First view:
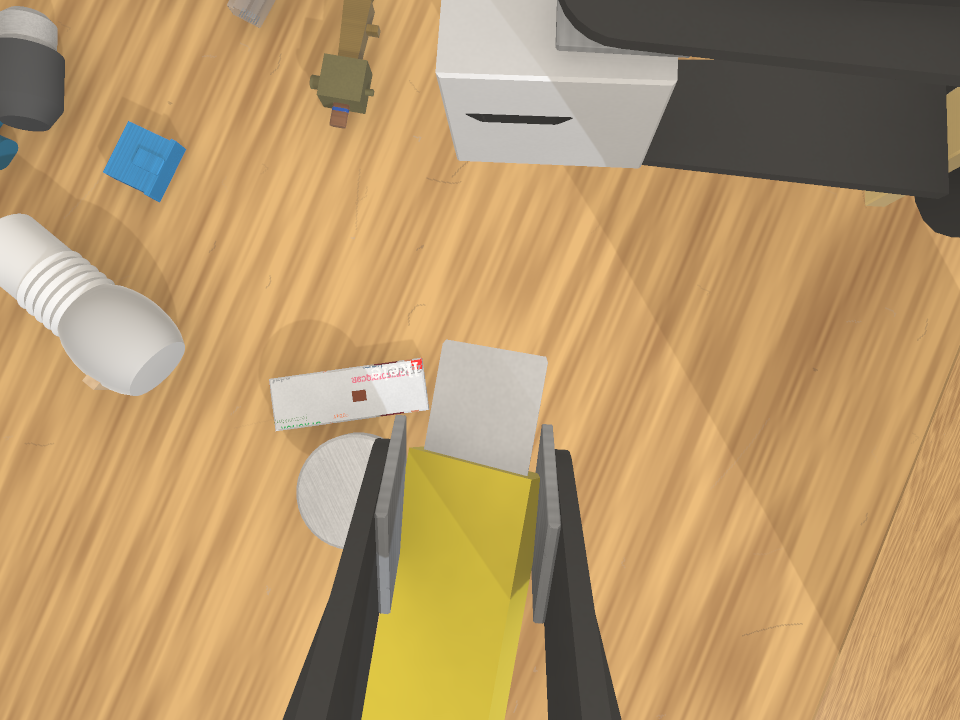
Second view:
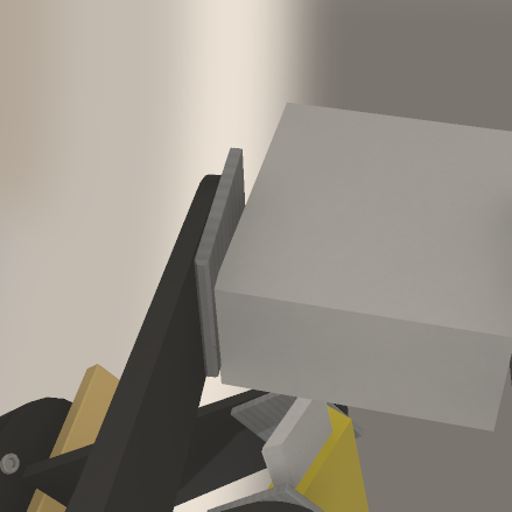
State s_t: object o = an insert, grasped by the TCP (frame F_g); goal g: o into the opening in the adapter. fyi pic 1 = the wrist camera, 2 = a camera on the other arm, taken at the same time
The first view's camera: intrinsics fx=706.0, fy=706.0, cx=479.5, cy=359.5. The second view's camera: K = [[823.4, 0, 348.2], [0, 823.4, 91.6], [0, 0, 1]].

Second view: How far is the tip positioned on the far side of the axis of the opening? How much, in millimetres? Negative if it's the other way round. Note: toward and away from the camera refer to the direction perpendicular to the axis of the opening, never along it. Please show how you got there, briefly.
The second view: tip at (296, 411), opening at (360, 264)
The first view: tip at (497, 348), opening at (518, 119)
Let g be the gap along the axis, d the offset away from the second view's camera, and s the offset to the right in the second view
s ≈ -10.5 mm
In the second view it looks 28.1 mm out along the axis: 0.68 g - 0.74 d - 0.04 s = 28.1
In the first view it looks -0.9 mm across the axis (right is positive): -0.99 d - 0.14 s = -0.9
Solving: g = 43.3 mm, d = 2.4 mm
Final answer: 2.4
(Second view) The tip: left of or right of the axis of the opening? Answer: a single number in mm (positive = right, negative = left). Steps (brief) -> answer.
Tip at (296, 411), opening at (360, 264)
Gap along the axis ≈ 43.6 mm
Pushed straight in, it lands at (294, 251)
Its miss has a component of 66.6 px left
Scale that way ≈ 6.32 px/mm
Offset = 66.6 / 6.32 = 10.5 mm
Final answer: -10.5
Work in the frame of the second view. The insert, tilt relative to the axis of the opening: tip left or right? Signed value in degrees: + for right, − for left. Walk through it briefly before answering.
Tip at (296, 411)
30 mm back along its center line: (315, 480)
If it were straight, that would be at (297, 493)
The difference has a component of 17.5 px right
At about 4.7 px/mm, that's 17.5 / 4.7 = 3.7 mm
Its tail end leans asin(3.7 / 30) = 7° that way, so its tip points left
Final answer: -7
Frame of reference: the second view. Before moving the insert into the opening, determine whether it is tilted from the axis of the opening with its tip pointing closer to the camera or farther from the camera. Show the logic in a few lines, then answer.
Tip at (296, 411)
30 mm back along its center line: (315, 480)
If it were straight, that would be at (297, 493)
The difference has a component of 12.7 px farther from the camera
At about 4.58 px/mm, that's 12.7 / 4.58 = 2.8 mm
Its tail end leans asin(2.8 / 30) = 5° that way, so its tip points closer to the camera
Final answer: Closer
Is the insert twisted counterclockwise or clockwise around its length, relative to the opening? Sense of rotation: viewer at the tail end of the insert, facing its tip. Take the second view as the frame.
Counterclockwise
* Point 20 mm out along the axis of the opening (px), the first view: (511, 226)
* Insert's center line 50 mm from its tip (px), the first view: (443, 652)
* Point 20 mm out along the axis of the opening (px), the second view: (356, 344)
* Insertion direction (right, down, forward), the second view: [0.03, -0.81, -0.58]
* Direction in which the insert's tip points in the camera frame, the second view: [-0.09, -0.75, -0.66]
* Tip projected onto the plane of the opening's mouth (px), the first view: (515, 90)
